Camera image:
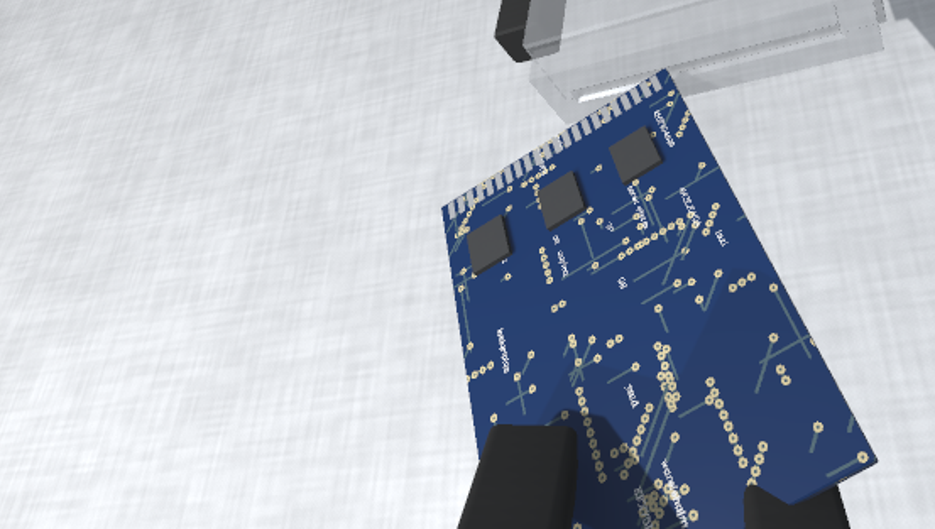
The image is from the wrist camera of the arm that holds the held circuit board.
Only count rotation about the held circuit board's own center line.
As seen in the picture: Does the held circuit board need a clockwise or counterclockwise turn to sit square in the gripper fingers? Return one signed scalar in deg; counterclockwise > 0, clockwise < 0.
-27.2
